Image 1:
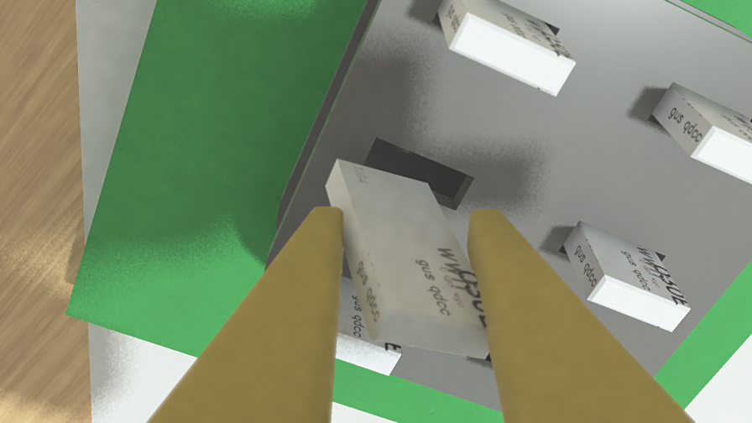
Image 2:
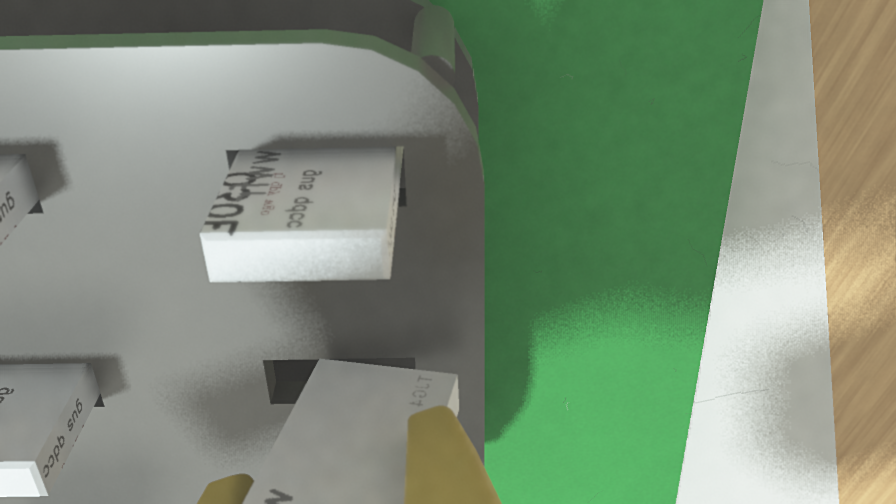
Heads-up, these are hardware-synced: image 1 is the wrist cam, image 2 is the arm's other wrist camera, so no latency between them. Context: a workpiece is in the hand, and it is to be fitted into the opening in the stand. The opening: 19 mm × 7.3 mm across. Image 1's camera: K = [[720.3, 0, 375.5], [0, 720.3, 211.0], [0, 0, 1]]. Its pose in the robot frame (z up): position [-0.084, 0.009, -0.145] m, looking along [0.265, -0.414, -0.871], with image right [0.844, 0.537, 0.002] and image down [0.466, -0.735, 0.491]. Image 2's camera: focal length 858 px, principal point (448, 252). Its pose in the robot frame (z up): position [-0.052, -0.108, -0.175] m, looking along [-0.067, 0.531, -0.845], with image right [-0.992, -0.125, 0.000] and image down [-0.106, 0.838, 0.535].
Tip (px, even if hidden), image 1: (376, 182)
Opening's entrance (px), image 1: (417, 175)
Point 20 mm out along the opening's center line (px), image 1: (424, 233)
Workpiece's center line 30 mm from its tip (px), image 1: (421, 294)
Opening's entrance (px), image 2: (341, 381)
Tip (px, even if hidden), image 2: (390, 380)
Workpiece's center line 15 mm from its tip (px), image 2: (352, 472)
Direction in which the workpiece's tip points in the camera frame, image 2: [0.22, -0.54, 0.81]
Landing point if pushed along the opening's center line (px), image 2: (391, 363)
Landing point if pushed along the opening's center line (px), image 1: (376, 174)
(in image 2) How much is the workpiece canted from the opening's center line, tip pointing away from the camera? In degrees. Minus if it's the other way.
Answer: -3.0
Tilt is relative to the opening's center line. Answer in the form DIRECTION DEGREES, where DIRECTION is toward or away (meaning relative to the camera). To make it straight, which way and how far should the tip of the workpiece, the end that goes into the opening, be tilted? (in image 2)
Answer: away 3.0
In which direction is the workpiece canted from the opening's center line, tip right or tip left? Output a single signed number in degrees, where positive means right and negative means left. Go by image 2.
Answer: 12.3
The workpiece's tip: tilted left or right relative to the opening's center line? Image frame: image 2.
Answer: Right
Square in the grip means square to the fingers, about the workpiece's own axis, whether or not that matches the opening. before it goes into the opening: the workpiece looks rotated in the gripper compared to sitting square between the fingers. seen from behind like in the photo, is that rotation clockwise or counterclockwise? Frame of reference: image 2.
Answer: clockwise
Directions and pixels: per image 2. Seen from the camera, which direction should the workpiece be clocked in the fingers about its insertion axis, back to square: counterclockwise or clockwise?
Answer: counterclockwise
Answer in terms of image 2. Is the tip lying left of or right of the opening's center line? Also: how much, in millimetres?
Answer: Right, 6.0 mm
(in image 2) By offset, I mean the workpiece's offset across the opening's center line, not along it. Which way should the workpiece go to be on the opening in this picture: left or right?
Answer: left
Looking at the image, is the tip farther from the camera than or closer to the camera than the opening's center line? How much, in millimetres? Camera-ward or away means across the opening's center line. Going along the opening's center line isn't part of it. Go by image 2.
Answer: Closer, 3.9 mm
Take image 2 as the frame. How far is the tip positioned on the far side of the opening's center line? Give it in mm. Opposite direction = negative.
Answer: -3.9
